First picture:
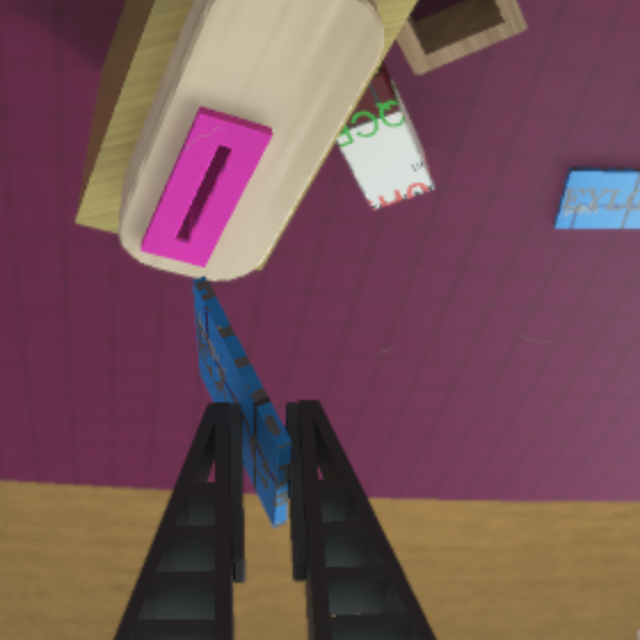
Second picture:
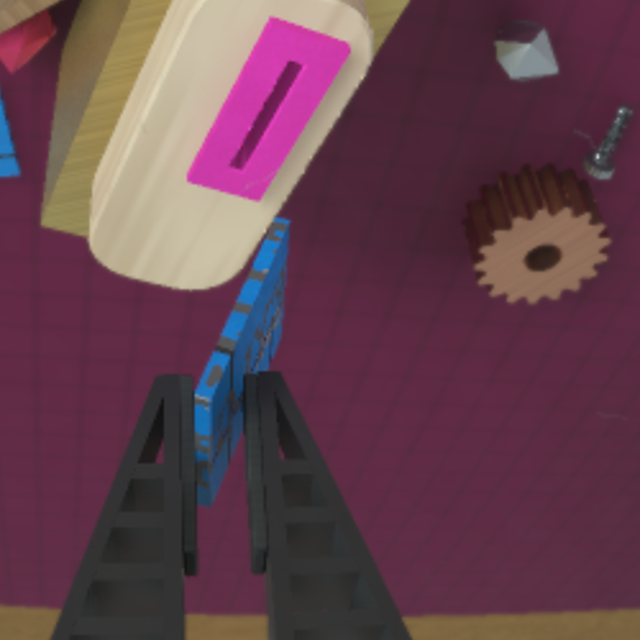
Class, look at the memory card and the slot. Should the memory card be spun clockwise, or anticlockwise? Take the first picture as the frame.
clockwise

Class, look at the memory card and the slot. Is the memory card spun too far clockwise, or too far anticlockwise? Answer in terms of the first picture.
anticlockwise

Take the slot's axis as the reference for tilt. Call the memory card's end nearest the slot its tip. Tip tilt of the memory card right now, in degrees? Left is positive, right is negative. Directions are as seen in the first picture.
+21°

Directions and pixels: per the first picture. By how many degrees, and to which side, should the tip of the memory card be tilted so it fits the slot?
21° to the right

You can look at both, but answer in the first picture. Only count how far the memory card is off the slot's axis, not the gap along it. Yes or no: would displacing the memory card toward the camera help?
No
